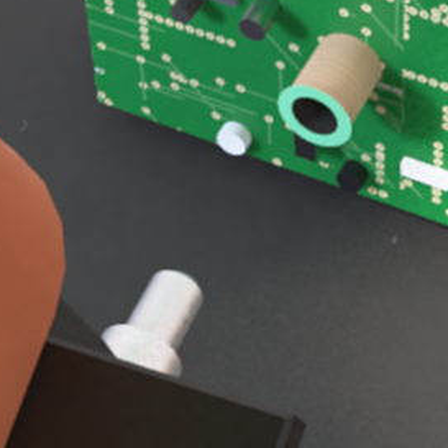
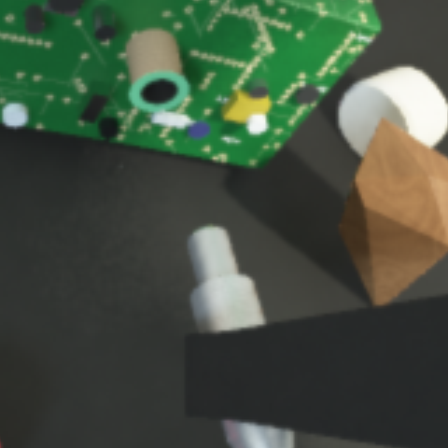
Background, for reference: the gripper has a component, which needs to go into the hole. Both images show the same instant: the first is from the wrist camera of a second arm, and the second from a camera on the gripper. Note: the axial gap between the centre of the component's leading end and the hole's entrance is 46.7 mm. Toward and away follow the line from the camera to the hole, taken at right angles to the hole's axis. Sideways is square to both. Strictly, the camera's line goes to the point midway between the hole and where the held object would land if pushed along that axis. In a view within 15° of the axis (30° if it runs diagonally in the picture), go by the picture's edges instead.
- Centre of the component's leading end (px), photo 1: (181, 283)
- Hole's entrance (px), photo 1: (314, 116)
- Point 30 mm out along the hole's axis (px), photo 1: (235, 239)
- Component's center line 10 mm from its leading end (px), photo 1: (153, 333)
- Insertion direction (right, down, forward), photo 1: [0.40, -0.58, 0.71]
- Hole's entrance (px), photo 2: (159, 91)
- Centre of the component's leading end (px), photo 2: (205, 234)
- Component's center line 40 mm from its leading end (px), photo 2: (254, 410)
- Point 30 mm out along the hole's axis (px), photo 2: (177, 192)
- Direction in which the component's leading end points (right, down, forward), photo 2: [-0.25, -0.89, 0.38]
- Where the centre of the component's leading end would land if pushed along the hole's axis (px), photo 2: (173, 68)
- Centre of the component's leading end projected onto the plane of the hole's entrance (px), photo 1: (312, 83)

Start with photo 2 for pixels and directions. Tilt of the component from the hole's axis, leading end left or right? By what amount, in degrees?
Left, 3.7 degrees

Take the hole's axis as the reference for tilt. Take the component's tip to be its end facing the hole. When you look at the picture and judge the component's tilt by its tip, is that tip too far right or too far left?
The tip is too far left.

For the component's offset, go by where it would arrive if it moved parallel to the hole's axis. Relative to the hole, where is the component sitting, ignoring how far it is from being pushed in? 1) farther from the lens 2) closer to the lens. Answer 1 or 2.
2

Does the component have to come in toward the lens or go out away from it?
out

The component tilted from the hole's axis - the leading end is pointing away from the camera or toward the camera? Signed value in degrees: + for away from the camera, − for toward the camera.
-1.9

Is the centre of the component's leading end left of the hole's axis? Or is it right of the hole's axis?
Right

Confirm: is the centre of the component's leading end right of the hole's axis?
Yes

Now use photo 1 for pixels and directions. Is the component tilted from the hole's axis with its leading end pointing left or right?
Left

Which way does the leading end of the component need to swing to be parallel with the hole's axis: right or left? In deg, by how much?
Right, 3.7 degrees
